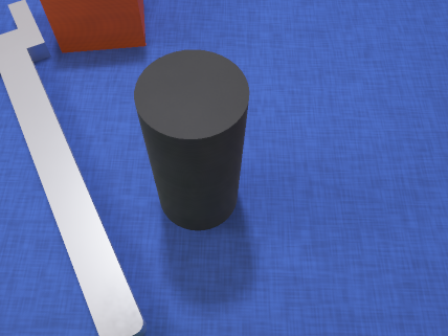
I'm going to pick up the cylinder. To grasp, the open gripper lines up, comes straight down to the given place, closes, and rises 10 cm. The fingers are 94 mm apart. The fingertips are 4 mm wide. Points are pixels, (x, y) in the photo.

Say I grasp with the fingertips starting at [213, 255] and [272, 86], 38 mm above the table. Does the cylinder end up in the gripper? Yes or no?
No
